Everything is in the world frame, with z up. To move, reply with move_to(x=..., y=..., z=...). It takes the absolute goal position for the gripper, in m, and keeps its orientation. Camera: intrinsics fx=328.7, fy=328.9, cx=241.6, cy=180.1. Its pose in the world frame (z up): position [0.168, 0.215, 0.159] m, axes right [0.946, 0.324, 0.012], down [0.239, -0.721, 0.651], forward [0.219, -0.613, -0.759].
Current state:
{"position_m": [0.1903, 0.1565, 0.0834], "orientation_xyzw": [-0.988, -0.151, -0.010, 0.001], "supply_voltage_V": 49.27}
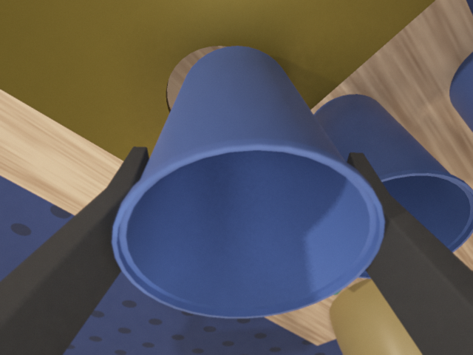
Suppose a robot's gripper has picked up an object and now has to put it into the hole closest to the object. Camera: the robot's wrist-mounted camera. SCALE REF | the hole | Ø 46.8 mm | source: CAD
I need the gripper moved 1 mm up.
move_to(x=0.1903, y=0.1565, z=0.0844)

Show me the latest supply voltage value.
49.27 V

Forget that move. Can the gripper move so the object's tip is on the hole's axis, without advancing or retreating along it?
move_to(x=0.1851, y=0.1515, z=0.0834)
